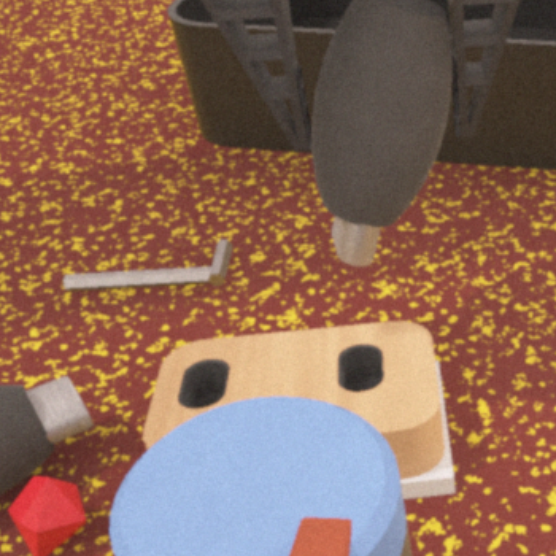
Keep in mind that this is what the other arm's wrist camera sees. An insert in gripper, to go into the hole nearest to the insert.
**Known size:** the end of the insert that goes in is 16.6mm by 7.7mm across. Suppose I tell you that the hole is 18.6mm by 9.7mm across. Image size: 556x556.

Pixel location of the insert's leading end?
(351,248)
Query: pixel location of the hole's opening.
(360,367)
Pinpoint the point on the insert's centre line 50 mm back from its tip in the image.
(402,11)
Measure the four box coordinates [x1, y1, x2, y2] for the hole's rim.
[340, 345, 381, 390]
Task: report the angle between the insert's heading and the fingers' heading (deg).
19°
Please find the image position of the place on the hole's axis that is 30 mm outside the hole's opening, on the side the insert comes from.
(342,253)
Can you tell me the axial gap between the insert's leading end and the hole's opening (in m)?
0.0299 m
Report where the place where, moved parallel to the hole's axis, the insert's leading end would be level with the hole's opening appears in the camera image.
(369,360)
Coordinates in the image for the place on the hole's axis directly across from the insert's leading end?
(342,254)
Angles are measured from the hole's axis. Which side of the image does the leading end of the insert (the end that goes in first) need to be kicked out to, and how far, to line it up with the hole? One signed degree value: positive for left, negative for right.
-19°
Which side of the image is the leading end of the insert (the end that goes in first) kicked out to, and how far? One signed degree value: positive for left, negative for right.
19°
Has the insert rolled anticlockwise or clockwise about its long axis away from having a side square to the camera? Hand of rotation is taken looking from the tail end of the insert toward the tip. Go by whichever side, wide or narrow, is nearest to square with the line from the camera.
Anticlockwise
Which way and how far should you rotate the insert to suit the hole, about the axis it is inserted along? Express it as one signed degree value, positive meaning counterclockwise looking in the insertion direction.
-9°
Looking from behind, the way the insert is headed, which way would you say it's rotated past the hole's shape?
Counterclockwise.
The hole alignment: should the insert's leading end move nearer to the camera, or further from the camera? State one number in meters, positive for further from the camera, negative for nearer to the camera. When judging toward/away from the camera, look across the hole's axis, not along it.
-0.0023
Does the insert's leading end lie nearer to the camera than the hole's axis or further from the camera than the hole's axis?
Further
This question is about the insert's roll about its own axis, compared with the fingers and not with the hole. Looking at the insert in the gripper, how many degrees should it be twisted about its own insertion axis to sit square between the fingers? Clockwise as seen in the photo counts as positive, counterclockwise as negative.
9°
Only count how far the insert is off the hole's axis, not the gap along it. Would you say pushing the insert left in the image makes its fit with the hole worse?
No
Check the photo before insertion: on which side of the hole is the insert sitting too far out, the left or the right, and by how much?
The right, 2.2 mm
